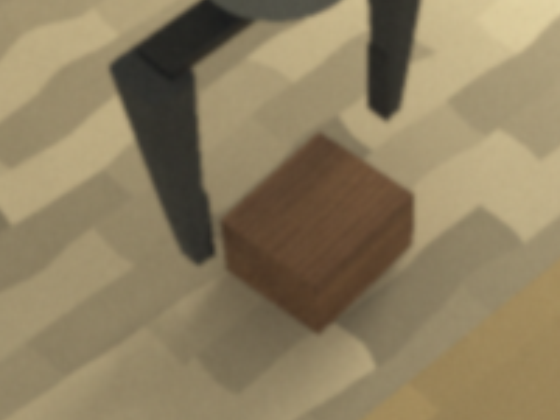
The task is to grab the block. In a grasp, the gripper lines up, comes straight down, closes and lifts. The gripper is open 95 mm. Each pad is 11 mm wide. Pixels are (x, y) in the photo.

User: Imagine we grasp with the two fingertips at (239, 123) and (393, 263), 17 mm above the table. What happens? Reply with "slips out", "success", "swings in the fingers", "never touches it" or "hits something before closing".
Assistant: success
